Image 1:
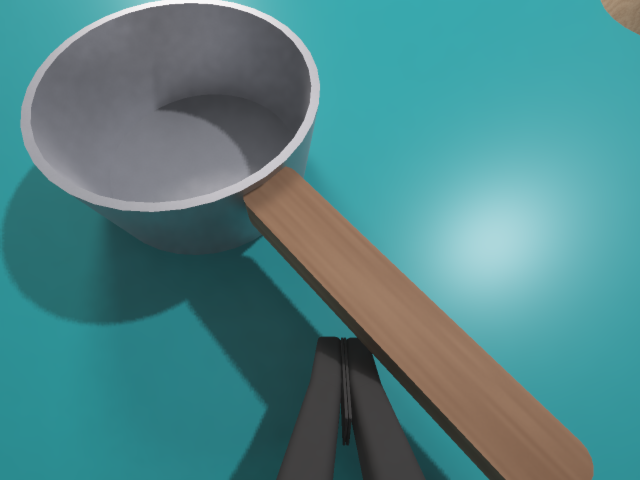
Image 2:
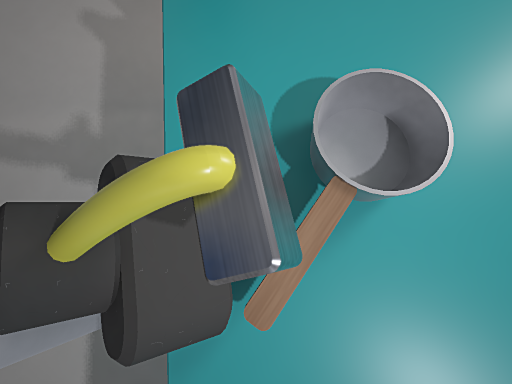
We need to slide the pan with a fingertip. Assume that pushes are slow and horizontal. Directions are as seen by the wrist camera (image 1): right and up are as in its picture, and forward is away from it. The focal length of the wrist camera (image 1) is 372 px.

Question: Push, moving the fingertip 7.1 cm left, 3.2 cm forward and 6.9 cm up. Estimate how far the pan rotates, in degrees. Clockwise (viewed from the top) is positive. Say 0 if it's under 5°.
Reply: 24

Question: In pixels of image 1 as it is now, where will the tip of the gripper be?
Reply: [176, 171]
